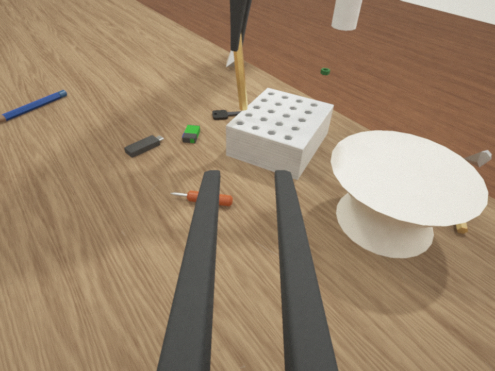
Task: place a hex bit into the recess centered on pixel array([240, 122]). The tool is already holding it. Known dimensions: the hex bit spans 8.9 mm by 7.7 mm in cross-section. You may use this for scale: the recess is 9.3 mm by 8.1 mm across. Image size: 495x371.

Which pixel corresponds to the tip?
[243, 109]
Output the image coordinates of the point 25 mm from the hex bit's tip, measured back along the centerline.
[241, 85]
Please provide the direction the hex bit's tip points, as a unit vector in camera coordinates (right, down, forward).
[0.09, 0.76, 0.65]
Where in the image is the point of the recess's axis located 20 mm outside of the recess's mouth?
[240, 104]
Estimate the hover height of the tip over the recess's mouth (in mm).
11
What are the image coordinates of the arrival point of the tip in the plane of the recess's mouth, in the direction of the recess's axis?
[243, 118]
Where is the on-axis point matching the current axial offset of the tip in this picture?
[240, 113]
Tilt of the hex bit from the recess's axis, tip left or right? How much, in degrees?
7° right
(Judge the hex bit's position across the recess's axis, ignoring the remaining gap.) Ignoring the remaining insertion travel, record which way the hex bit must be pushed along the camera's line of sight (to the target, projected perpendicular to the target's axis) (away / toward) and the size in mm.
Toward, 8 mm
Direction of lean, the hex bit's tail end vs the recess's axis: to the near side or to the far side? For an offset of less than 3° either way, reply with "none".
none
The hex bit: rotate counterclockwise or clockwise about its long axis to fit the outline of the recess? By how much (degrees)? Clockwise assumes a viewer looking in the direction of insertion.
Unclear from this view: probably between 54° clockwise and 2° clockwise. A closer look or another angle would help.
